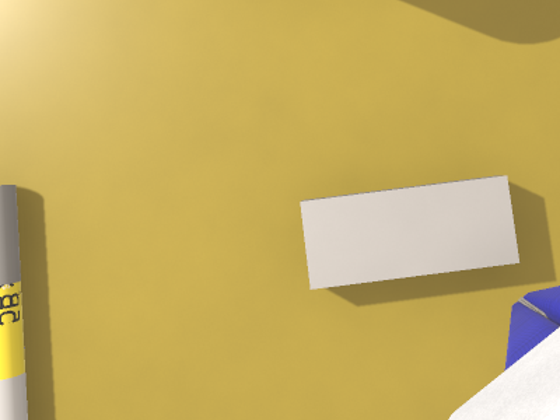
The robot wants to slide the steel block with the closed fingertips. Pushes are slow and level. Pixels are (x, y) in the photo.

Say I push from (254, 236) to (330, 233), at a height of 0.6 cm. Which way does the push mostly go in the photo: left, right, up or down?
right

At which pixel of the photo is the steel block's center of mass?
(407, 230)

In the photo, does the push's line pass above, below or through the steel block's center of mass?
Through it

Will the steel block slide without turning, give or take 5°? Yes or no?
Yes
